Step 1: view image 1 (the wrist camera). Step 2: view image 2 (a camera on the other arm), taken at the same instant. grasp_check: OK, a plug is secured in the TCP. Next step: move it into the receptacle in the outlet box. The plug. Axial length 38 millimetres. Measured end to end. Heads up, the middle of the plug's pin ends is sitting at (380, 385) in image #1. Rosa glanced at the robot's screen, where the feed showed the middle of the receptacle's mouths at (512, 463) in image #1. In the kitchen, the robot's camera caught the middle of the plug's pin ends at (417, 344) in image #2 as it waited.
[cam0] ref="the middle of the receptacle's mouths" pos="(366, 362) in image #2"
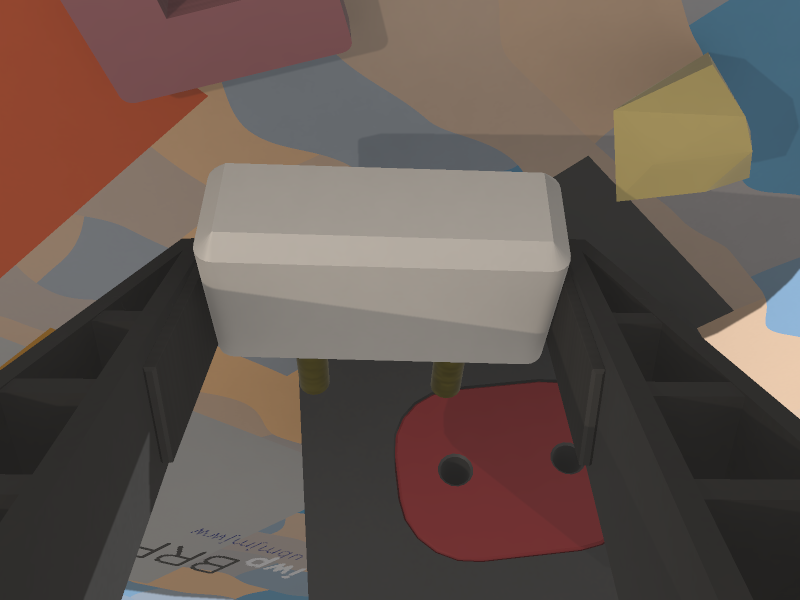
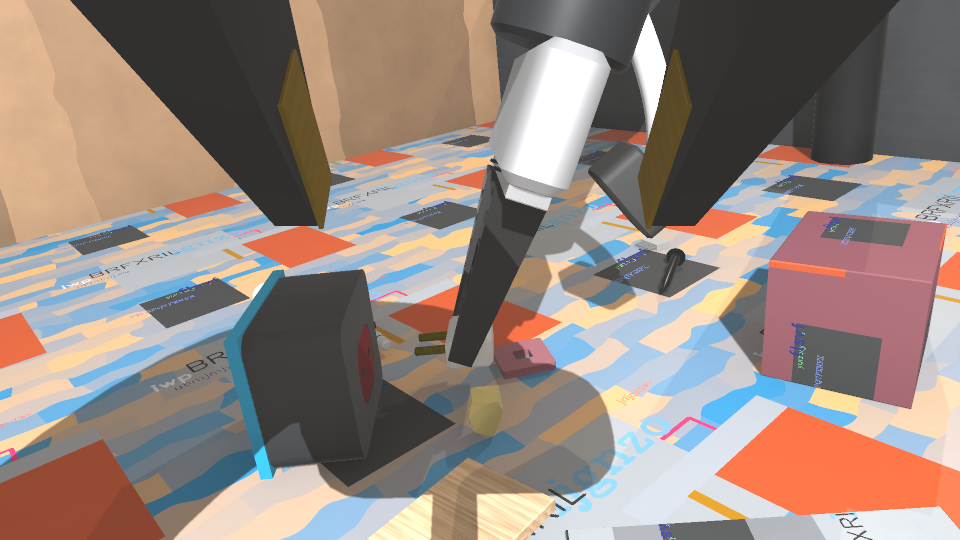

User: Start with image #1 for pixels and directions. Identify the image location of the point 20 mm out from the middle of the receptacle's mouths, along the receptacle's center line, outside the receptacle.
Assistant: (527, 404)
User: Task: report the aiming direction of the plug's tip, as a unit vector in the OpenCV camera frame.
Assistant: [-0.03, 0.60, 0.80]
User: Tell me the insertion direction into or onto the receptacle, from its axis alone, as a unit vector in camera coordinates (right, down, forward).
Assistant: [0.00, 0.60, 0.80]
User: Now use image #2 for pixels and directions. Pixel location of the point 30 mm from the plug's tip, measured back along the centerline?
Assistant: (475, 339)
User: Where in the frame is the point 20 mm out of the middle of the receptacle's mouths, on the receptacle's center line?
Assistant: (408, 358)
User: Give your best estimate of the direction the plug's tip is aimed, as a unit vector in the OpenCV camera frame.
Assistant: [-1.00, 0.09, 0.04]
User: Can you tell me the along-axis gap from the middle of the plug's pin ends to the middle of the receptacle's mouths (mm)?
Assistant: 22 mm
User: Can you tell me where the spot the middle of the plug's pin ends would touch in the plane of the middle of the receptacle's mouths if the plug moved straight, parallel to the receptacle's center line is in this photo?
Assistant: (373, 348)
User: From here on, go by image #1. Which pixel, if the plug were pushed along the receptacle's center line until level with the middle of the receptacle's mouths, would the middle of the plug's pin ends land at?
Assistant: (382, 453)
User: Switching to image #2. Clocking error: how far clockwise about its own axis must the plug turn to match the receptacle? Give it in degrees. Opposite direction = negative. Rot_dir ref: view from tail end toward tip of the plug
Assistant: -7
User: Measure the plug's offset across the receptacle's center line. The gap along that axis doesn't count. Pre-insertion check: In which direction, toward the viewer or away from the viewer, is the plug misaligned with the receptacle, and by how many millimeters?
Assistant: Away from the viewer, 21 mm
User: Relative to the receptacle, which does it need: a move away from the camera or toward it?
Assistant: toward
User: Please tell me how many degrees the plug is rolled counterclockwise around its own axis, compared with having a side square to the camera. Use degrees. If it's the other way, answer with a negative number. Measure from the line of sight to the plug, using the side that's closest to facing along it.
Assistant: +21
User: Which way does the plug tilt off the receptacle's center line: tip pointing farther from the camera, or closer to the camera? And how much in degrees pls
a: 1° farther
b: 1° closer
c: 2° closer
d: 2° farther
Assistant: d
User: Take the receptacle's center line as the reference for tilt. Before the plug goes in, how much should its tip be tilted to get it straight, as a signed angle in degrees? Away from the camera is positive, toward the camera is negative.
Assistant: -2°
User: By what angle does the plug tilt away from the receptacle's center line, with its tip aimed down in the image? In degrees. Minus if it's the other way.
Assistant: -1
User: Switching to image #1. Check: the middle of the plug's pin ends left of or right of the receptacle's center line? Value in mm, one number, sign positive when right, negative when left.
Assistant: -22
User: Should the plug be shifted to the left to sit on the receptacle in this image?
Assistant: No
